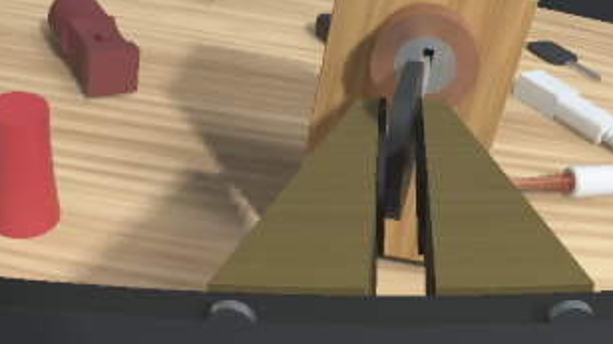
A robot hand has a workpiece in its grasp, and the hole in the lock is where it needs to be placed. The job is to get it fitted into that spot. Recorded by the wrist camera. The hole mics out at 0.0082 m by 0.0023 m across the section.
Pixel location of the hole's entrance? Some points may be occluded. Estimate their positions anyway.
(425, 65)
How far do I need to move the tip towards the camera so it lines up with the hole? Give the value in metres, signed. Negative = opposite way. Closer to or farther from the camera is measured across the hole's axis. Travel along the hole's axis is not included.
0.000
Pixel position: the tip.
(425, 68)
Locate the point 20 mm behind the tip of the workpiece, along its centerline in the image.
(413, 105)
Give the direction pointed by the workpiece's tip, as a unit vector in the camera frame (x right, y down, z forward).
[0.15, -0.42, 0.90]
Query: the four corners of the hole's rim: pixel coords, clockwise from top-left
(424, 47), (434, 49), (426, 83), (416, 81)
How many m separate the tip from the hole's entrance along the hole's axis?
0.002 m
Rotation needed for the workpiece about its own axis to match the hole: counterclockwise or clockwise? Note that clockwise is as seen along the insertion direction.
clockwise
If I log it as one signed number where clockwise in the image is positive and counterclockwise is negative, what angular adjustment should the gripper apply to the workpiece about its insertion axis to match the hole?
8°
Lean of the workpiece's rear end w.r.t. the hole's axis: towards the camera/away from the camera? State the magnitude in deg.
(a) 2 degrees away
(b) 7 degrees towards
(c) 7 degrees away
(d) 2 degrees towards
d
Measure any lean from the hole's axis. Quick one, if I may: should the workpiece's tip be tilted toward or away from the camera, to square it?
Toward
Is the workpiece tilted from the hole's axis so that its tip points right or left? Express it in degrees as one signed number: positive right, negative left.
8
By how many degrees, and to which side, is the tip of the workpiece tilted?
8° to the right
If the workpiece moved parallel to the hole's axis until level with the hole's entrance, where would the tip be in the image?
(424, 65)
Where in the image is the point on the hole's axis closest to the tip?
(425, 68)
